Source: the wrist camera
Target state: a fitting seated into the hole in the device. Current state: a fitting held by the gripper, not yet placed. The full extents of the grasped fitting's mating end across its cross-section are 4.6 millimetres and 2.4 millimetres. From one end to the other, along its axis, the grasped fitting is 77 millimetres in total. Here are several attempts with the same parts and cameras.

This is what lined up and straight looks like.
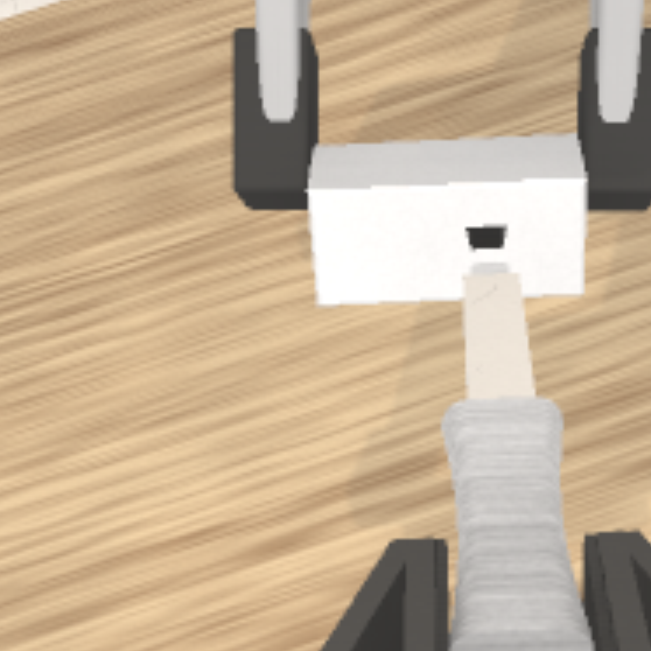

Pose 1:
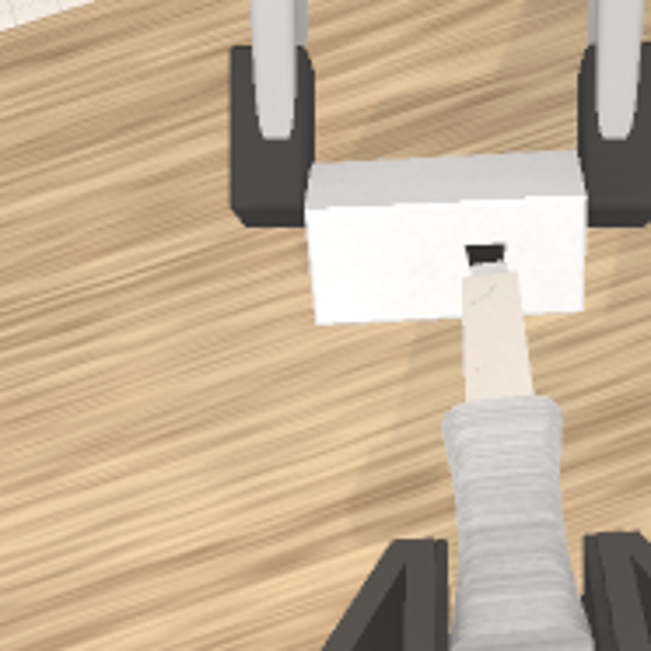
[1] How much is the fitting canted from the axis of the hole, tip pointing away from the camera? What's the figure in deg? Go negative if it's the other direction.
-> 0

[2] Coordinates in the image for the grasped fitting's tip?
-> (489, 267)

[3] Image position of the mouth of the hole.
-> (485, 255)

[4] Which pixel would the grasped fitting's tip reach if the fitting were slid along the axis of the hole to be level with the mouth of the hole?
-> (487, 247)

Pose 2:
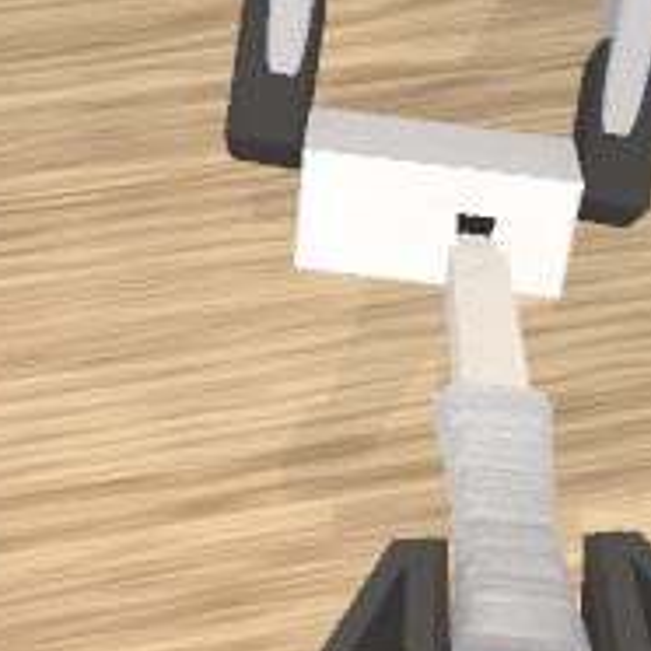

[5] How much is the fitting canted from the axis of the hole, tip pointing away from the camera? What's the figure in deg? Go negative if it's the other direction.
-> -3

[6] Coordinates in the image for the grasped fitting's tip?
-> (472, 239)

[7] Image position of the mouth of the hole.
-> (475, 227)

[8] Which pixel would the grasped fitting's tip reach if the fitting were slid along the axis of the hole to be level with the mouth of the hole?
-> (470, 211)

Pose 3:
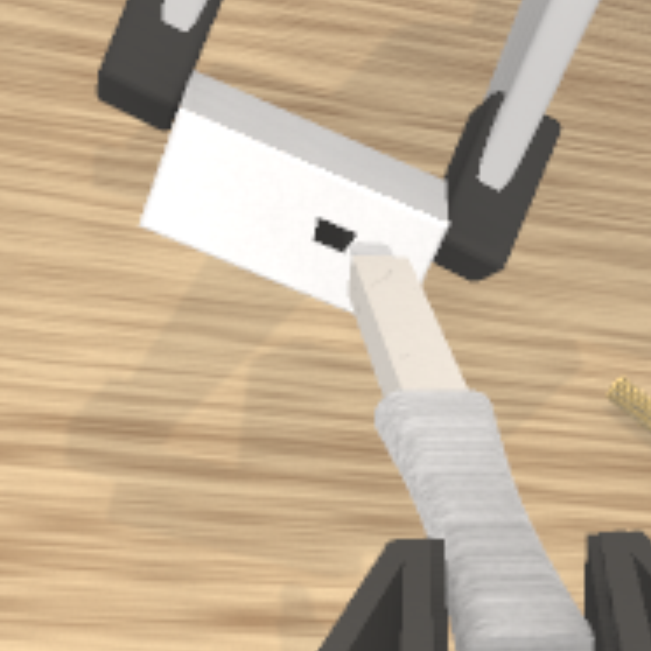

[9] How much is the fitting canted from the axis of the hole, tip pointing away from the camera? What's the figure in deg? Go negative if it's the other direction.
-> -4

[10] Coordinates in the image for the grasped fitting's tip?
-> (366, 247)

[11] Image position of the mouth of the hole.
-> (333, 236)

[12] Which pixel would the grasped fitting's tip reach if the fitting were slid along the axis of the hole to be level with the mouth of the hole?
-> (366, 233)

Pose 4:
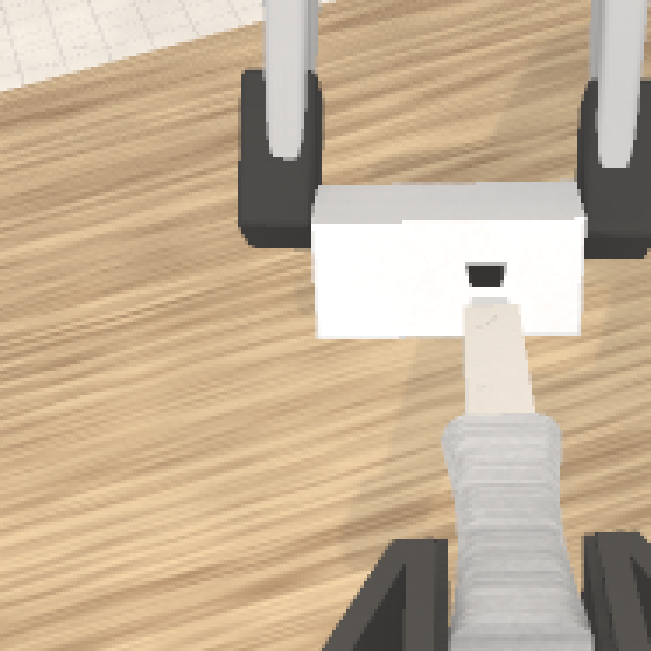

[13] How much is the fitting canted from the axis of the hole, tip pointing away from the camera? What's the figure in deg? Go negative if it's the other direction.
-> 0

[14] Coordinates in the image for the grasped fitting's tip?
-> (488, 302)

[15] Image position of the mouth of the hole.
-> (486, 275)

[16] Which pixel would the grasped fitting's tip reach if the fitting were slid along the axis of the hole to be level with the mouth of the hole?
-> (486, 276)

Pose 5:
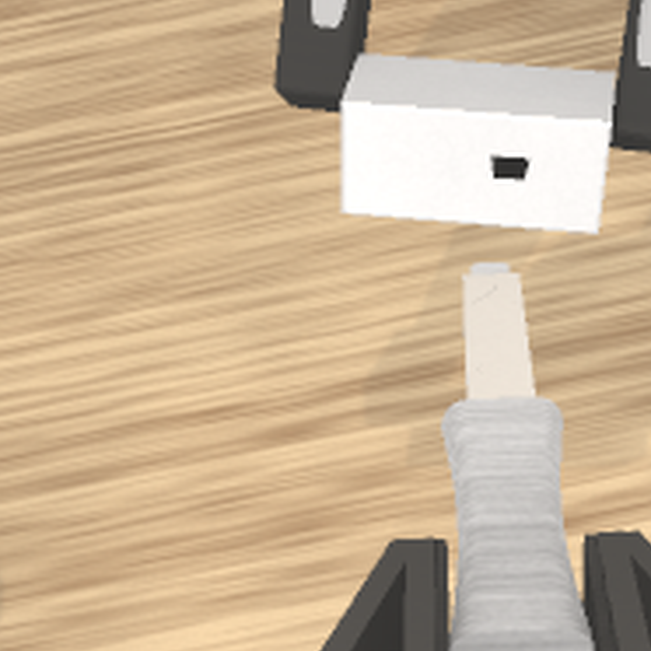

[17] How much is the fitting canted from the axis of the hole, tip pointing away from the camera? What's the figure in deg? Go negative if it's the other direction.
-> 6

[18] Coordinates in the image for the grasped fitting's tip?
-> (489, 267)

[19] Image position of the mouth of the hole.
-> (509, 168)

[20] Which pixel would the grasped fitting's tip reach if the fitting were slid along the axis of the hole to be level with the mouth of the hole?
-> (502, 188)

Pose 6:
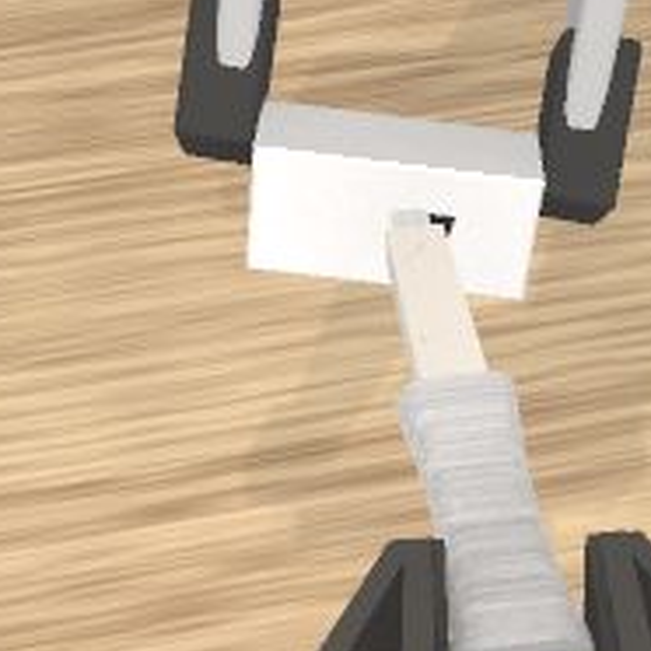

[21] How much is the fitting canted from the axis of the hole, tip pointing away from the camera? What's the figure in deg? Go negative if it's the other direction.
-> -6

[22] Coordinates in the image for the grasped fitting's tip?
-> (406, 214)

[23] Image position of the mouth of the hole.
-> (433, 225)

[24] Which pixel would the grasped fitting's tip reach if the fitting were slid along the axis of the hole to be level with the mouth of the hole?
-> (406, 205)

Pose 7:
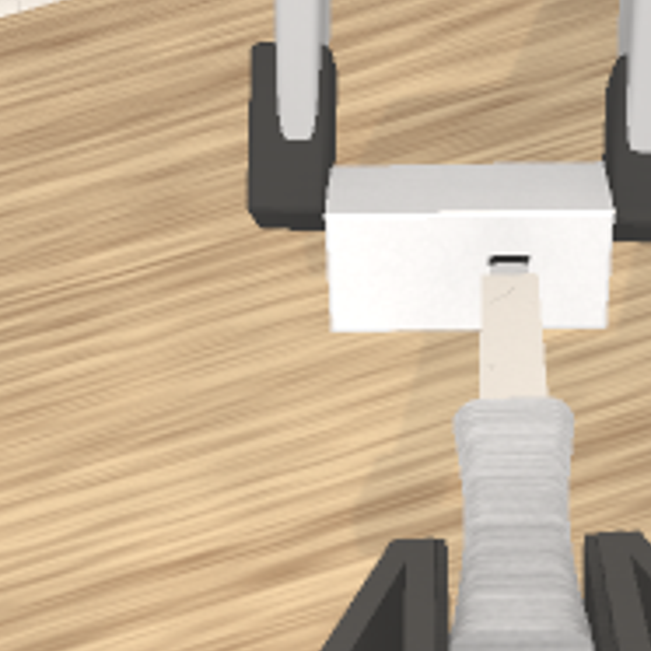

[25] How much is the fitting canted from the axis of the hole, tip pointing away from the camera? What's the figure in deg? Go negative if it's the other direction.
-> 0

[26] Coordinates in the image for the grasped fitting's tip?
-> (508, 267)

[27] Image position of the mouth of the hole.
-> (508, 267)

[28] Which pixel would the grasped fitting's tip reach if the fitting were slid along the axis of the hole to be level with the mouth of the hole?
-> (508, 265)
